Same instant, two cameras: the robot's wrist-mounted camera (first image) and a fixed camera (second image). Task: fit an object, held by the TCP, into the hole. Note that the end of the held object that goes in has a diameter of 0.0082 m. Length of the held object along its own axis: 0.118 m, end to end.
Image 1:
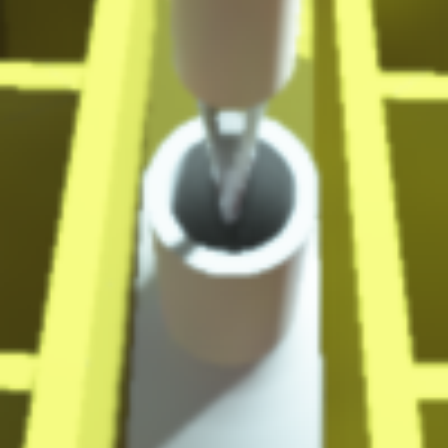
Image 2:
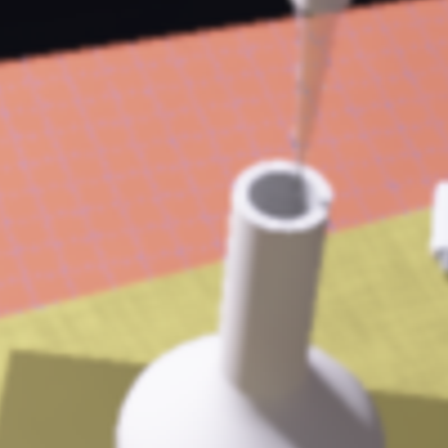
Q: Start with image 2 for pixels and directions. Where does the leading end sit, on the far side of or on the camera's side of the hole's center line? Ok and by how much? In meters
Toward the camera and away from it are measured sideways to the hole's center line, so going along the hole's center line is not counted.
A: far side, 0.0014 m

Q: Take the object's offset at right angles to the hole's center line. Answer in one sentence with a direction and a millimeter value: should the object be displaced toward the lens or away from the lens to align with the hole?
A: It should be displaced 1.4 mm toward the lens.

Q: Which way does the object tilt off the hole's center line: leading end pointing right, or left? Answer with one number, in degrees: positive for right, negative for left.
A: 0
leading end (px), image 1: (230, 216)
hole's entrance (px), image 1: (232, 192)
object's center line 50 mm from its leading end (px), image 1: (233, 54)
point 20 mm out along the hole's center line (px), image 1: (234, 135)
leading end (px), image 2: (296, 191)
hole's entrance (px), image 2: (282, 195)
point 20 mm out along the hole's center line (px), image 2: (291, 121)
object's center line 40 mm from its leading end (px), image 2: (315, 38)
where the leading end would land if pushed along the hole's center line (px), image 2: (296, 192)
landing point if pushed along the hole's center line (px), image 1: (230, 216)
